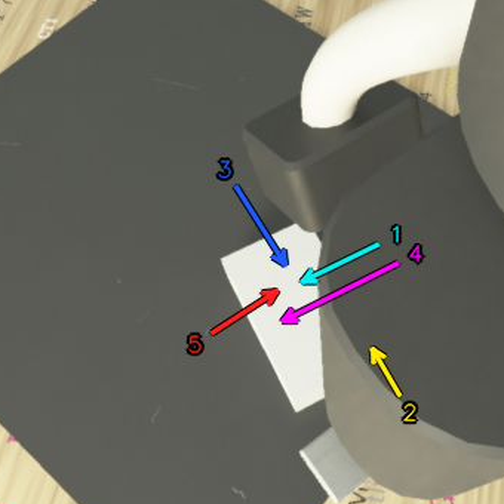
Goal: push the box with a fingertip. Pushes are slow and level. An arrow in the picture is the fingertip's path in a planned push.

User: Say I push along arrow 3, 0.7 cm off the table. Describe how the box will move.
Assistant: It slides along with almost no turn.
